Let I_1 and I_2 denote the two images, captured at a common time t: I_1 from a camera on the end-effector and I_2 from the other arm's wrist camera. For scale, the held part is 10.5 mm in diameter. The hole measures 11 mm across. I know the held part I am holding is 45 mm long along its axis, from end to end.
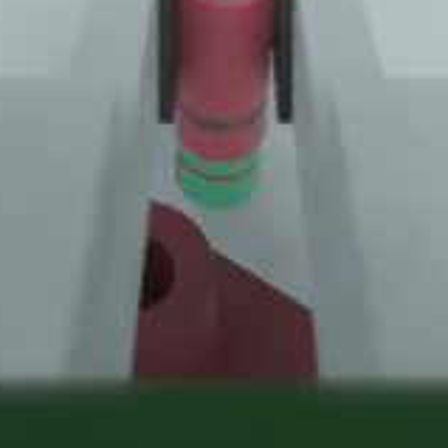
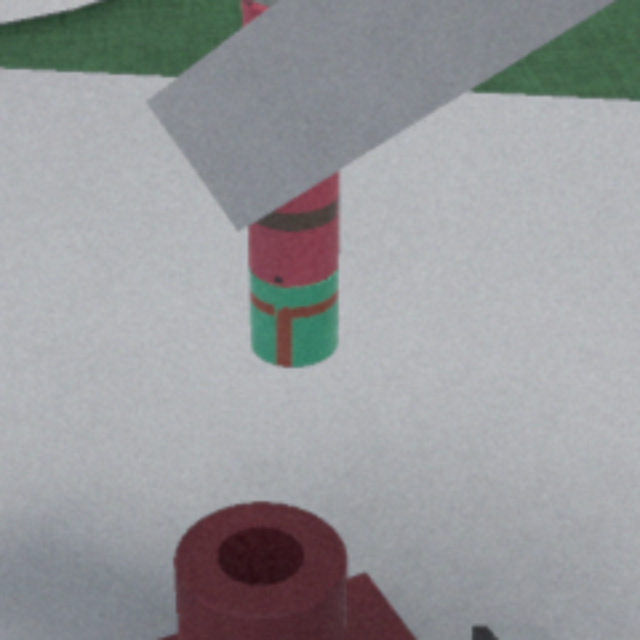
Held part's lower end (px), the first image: [218, 172]
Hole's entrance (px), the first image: [133, 272]
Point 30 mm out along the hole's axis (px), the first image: [122, 163]
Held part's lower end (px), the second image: [294, 345]
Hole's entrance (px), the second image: [260, 555]
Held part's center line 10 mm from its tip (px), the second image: [293, 273]
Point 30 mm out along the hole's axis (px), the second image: [257, 360]
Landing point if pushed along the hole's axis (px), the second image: [294, 500]
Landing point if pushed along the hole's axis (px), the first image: [219, 259]

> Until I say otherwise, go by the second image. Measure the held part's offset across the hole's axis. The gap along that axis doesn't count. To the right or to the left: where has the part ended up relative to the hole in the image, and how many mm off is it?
To the right, 4.3 mm

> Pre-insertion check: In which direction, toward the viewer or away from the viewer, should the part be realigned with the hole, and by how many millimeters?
Toward the viewer, 10.6 mm

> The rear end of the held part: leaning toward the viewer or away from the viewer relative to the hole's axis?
Away

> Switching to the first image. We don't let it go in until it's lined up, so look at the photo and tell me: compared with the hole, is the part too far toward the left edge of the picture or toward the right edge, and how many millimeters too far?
Toward the right edge, 11.4 mm

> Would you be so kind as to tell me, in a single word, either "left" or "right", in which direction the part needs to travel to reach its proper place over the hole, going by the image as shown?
left
